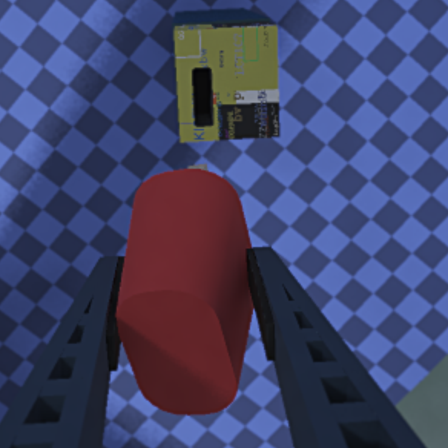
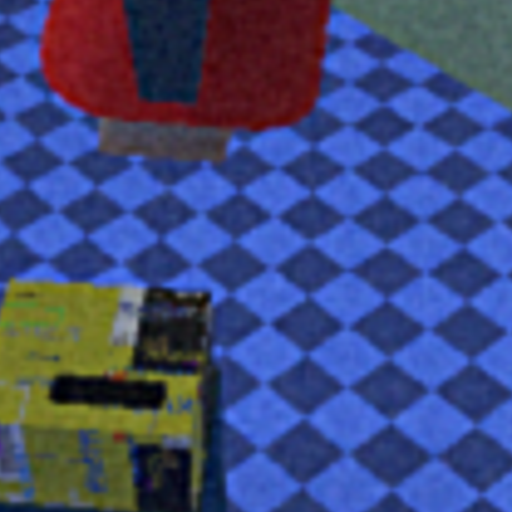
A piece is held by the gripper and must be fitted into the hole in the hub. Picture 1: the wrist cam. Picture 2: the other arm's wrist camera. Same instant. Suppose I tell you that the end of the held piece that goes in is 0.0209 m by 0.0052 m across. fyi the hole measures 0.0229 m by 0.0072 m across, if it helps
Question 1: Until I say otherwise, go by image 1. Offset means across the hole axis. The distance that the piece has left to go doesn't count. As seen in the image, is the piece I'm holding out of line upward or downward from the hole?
downward
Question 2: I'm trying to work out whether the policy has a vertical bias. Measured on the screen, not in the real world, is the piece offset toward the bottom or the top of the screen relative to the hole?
Bottom
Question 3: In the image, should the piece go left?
No
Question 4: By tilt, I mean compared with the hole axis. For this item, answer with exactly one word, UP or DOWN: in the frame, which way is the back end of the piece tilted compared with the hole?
DOWN
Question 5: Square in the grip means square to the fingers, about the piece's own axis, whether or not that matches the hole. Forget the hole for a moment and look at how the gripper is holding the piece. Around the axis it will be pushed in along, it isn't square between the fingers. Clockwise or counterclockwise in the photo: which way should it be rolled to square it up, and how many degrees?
clockwise, 11 degrees
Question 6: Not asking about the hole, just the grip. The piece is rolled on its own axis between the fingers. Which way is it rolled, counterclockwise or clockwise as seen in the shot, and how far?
Counterclockwise, 11°
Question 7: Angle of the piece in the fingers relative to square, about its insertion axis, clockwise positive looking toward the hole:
-11°
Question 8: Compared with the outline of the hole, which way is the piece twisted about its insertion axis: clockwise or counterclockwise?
It's twisted counterclockwise.
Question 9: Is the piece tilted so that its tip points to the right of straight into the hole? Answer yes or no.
yes
